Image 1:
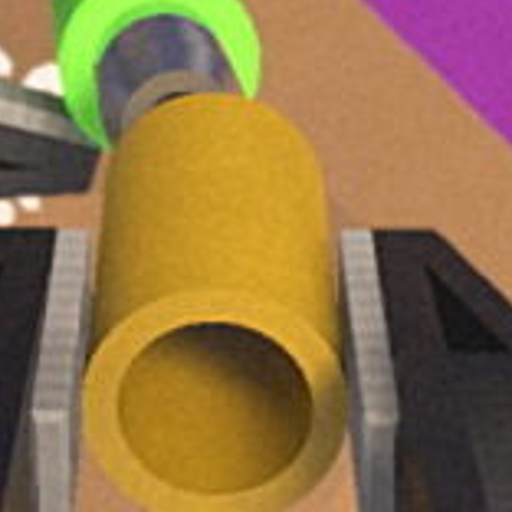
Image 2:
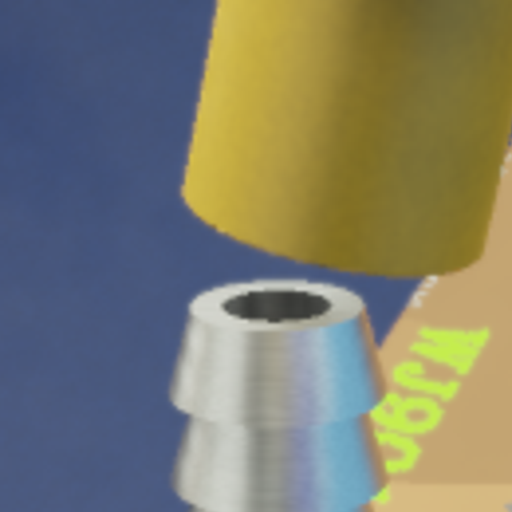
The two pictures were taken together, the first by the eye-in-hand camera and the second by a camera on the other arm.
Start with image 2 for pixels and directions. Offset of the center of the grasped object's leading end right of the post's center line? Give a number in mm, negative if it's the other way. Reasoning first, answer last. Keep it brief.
Leading end at (332, 222), post at (276, 305)
Gap along the axis ≈ 4.0 mm
Pushed straight on, it lands at (333, 287)
Its miss has a component of 56.7 px right
Scale that way ≈ 17.14 px/mm
Offset = 56.7 / 17.14 = 3.3 mm
So: 3.3
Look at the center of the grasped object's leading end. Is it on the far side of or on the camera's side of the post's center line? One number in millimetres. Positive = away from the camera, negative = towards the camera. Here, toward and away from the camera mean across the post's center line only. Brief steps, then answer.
Image 2: leading end at (332, 222), post at (276, 305)
Image 1: leading end at (213, 191), post at (180, 128)
Let g be the gap along the axis, d the offset away from image 2's camera, and s the offset to the right in image 2
s ≈ 3.3 mm
In image 2 it looks 4.8 mm out along the axis: 0.96 g + 0.29 d = 4.8
In image 1 it looks 1.0 mm across the axis (right is positive): 0.82 d - 0.57 s = 1.0
Solving: g = 3.9 mm, d = 3.5 mm
So: 3.5
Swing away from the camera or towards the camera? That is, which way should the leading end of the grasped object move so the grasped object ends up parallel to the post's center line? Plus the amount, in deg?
towards, 3°
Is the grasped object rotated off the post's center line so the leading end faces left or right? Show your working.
Leading end at (332, 222)
10 mm back along its center line: (366, 60)
If it were straight, that would be at (330, 55)
The difference has a component of 35.1 px right
At about 17.35 px/mm, that's 35.1 / 17.35 = 2.0 mm
Its tail end leans asin(2.0 / 10) = 12° that way, so its leading end points left
So: left
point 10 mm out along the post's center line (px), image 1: (191, 163)
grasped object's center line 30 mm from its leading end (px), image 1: (214, 405)
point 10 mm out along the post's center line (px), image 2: (274, 136)
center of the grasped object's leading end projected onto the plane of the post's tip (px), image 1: (208, 177)
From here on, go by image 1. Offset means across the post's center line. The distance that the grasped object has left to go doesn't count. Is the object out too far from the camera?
Yes
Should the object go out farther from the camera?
No
